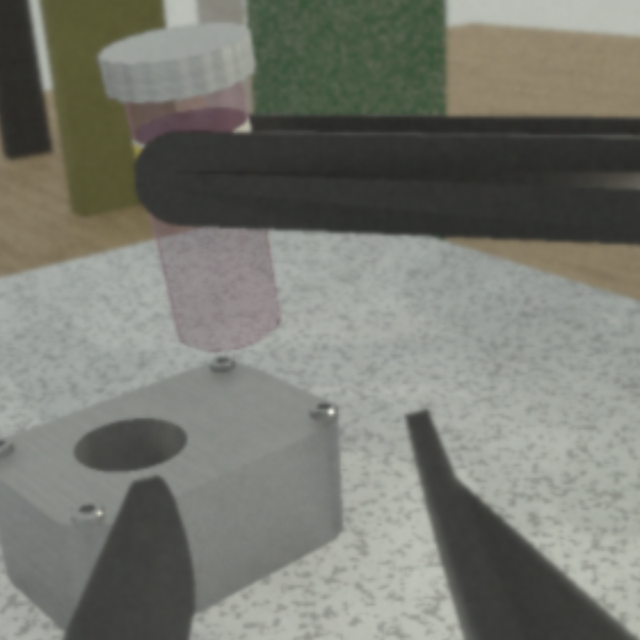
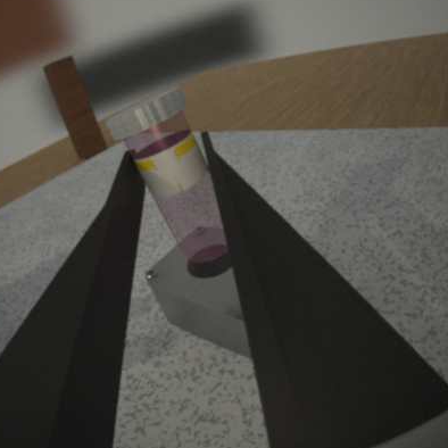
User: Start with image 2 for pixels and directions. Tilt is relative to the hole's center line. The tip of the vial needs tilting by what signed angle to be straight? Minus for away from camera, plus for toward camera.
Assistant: -5°
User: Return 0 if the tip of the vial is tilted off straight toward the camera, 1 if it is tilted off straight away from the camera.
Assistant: 0
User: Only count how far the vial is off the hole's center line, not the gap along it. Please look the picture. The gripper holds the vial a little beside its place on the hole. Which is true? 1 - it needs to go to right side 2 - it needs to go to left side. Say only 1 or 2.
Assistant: 2
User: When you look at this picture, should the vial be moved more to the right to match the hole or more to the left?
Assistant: left
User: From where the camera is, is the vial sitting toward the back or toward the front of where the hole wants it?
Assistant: front
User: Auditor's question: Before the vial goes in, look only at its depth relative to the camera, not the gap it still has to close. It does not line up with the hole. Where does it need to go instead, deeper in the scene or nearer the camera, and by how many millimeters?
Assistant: Deeper in the scene, 24.2 mm
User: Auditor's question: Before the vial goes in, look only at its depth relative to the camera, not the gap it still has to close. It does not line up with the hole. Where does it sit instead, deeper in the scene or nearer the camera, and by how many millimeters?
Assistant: Nearer the camera, 24.2 mm
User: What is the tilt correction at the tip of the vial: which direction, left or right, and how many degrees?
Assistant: Left, 6°
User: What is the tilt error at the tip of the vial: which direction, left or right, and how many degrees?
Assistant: Right, 6°
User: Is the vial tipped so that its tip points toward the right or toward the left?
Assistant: Its tip points toward the right.
